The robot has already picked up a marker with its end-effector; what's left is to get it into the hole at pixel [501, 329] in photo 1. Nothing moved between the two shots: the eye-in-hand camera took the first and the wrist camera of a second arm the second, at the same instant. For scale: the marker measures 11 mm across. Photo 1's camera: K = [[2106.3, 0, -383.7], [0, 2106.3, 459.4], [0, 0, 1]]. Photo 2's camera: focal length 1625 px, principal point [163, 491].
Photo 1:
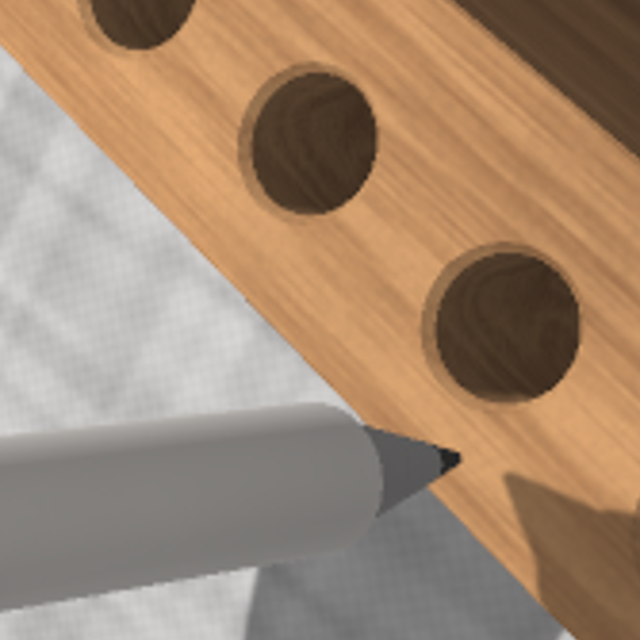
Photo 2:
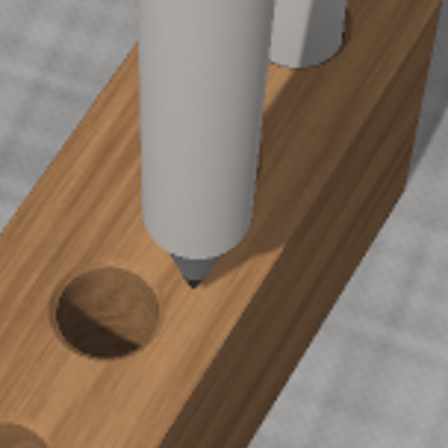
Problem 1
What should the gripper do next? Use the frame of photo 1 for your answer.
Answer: Tilt the marker's rear end 4° closer to the camera, pivoting on its leading end. Move the marker 9.5 mm up in the image and 2.6 mm closer to the camera. Then slide it straight in.
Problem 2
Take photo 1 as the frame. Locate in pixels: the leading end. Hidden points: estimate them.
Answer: [455, 458]
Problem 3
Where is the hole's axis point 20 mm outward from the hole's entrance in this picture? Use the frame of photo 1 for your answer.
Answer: [358, 339]
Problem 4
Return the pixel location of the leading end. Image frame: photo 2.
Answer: [193, 284]
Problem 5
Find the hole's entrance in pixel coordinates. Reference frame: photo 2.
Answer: [107, 308]
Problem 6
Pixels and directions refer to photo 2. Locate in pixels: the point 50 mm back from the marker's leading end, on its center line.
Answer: [205, 14]
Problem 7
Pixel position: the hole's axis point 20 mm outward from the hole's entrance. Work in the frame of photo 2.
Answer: [95, 212]
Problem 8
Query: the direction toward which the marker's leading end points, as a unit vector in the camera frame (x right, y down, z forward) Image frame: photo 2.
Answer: [0.00, 0.32, 0.95]
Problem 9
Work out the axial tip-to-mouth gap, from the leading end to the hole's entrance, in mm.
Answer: 4.1 mm
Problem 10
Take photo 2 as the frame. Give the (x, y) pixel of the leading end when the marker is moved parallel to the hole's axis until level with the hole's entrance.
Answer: [194, 302]
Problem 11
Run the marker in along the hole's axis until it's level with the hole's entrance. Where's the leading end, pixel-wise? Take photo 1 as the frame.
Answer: [482, 454]
